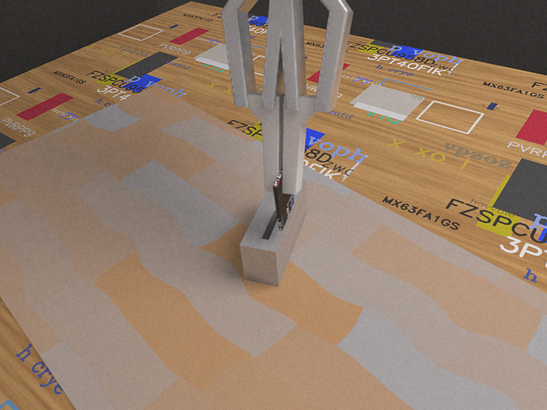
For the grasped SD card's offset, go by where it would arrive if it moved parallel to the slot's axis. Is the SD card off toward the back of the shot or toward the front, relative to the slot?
Toward the front

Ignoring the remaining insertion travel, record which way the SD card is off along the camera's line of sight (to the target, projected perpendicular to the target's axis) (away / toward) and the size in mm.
Toward, 6 mm

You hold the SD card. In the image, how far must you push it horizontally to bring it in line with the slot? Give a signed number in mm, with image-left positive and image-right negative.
+9 mm

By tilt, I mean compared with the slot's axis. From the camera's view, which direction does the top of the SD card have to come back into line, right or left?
Right

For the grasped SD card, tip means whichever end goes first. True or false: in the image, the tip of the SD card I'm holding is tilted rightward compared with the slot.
True

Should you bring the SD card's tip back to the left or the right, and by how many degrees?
The left, 3°
